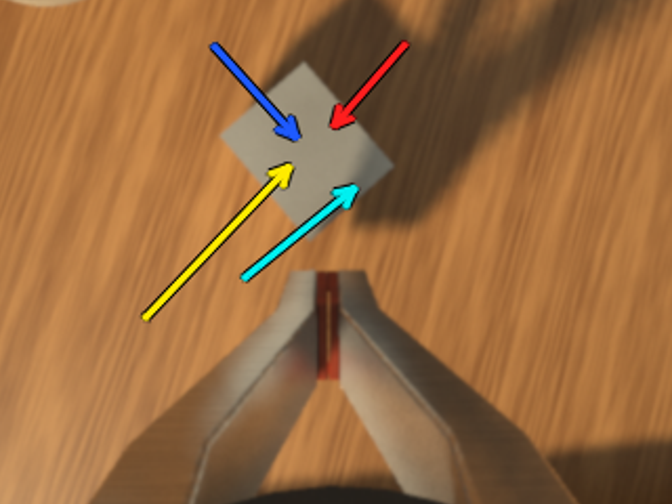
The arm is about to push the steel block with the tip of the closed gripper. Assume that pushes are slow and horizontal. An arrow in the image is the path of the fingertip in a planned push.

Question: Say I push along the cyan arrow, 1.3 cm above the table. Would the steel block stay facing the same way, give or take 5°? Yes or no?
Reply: No
